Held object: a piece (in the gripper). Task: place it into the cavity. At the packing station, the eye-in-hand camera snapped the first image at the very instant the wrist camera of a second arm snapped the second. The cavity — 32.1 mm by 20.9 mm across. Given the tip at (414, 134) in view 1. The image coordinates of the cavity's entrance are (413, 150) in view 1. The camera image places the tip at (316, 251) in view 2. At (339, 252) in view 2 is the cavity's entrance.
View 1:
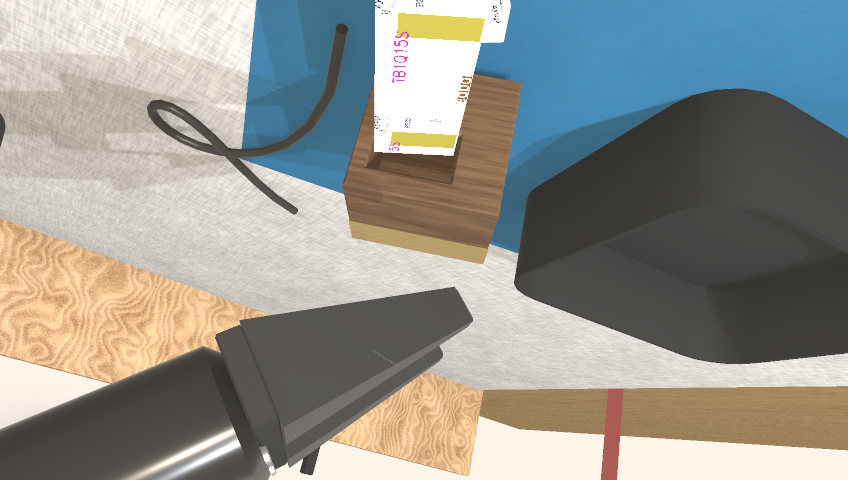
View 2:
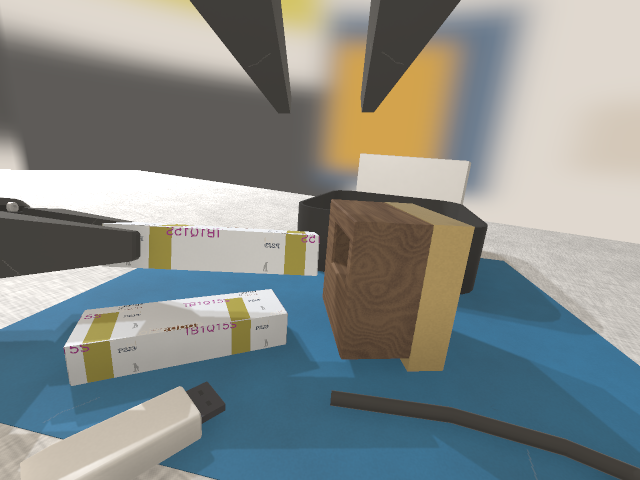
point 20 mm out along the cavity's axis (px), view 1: (414, 119)
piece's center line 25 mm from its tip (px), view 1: (419, 91)
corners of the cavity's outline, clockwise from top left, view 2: (335, 223), (349, 241), (344, 287), (331, 262)
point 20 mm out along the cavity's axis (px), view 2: (297, 251)
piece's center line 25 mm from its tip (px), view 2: (261, 249)
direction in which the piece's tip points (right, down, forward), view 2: [0.99, 0.06, 0.09]
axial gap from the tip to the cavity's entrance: 11.1 mm
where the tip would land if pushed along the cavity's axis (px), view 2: (339, 252)
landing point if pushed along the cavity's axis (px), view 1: (413, 150)
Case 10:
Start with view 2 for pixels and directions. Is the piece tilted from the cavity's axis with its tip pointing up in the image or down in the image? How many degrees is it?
down, 1 deg
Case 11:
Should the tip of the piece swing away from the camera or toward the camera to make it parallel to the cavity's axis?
away
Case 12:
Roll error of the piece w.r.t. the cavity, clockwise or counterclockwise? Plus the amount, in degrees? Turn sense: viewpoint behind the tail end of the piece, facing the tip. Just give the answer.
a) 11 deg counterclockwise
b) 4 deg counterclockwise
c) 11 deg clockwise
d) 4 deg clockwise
a
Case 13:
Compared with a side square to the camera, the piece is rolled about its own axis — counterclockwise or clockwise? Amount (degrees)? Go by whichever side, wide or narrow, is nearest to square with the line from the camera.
clockwise, 6 deg
